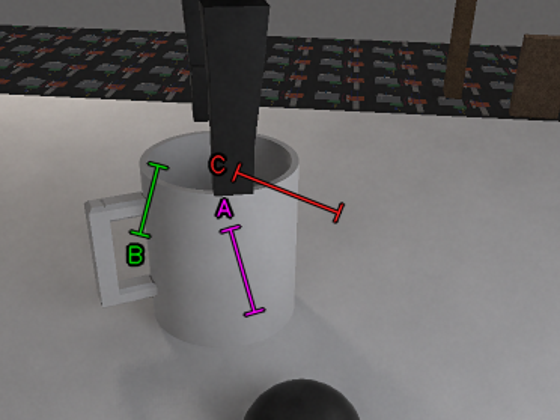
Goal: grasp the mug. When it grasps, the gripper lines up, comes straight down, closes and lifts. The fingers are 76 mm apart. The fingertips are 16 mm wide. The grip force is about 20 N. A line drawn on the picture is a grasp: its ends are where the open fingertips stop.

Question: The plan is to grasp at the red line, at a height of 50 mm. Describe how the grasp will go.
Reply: The fingers miss it, and close on air.
